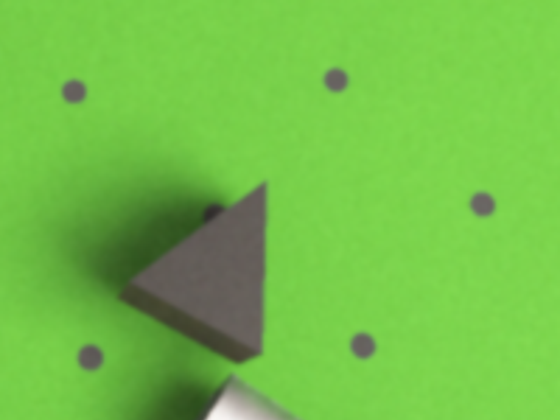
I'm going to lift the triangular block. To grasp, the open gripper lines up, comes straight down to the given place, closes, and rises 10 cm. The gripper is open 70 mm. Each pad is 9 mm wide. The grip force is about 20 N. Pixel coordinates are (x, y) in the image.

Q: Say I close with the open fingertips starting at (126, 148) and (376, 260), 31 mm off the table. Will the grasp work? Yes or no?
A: Yes
